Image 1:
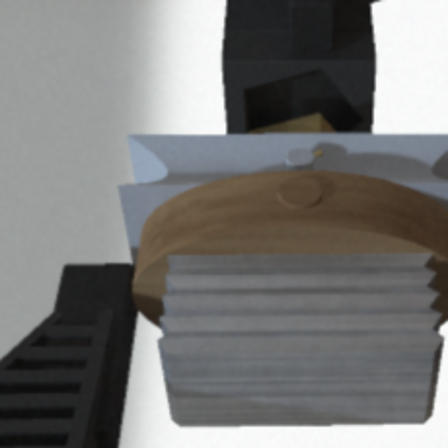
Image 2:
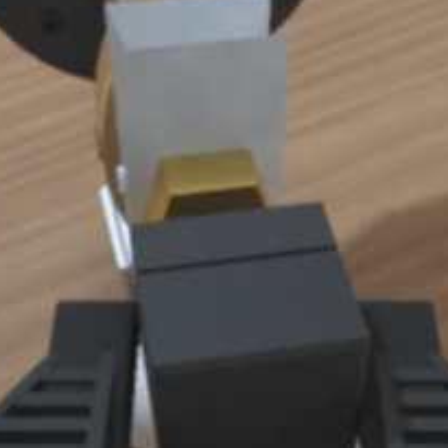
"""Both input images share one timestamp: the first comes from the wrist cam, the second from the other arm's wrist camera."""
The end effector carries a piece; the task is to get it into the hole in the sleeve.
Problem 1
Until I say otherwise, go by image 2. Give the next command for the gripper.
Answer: It's lined up and straight, so guide it straight in.
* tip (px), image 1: [300, 158]
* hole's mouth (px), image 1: [299, 121]
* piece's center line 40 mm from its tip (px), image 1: [301, 354]
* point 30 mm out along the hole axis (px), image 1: [300, 249]
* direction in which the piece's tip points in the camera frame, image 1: [-0.03, -0.72, 0.69]
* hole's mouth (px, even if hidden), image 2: [227, 283]
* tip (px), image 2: [215, 234]
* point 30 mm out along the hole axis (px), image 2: [192, 142]
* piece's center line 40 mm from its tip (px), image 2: [174, 68]
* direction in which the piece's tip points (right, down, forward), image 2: [0.18, 0.72, -0.67]
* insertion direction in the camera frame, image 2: [0.18, 0.72, -0.67]
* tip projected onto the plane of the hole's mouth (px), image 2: [227, 283]
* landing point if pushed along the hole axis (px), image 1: [299, 121]
